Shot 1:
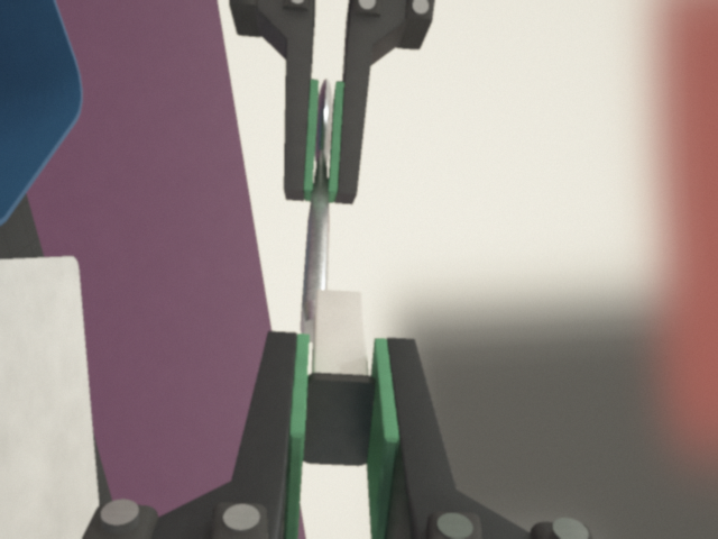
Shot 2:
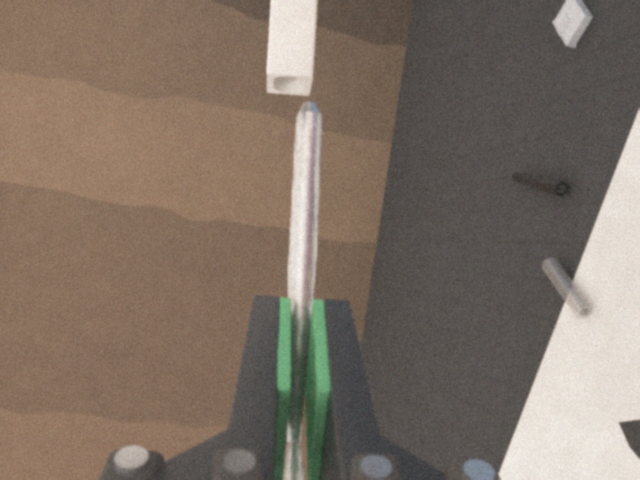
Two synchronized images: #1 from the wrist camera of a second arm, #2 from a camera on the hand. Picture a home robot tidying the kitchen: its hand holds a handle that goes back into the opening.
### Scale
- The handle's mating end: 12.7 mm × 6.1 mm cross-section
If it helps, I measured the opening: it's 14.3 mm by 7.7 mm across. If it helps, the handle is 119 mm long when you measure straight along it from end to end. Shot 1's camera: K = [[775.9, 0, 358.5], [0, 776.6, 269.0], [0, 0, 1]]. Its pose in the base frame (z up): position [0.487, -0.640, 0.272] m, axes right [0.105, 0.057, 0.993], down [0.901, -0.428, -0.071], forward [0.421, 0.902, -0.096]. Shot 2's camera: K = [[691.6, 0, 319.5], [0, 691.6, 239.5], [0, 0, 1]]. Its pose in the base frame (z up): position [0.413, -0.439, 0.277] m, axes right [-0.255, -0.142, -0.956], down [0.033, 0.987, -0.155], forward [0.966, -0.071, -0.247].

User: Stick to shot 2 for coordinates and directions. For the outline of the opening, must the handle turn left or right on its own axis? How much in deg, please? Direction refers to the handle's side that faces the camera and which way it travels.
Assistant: 0.0°
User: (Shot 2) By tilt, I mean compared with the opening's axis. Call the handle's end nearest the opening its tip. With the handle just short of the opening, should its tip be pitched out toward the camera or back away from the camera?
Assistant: Out toward the camera
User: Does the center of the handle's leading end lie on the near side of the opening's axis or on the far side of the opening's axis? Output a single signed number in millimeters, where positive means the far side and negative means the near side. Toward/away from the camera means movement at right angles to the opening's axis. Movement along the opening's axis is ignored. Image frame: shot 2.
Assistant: 5
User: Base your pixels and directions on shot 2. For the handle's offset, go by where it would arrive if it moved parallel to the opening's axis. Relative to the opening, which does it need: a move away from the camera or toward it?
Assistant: toward
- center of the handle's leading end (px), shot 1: (312, 331)
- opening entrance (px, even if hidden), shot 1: (336, 323)
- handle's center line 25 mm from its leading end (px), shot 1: (316, 264)
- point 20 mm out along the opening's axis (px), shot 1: (336, 285)
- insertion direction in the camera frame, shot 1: [0.03, 0.42, -0.91]
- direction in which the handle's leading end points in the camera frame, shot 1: [0.01, 0.64, -0.77]
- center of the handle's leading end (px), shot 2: (309, 109)
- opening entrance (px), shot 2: (289, 84)
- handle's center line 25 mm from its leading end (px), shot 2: (304, 205)
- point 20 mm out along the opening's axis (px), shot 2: (284, 168)
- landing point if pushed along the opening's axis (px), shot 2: (310, 91)
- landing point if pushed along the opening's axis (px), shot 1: (312, 340)
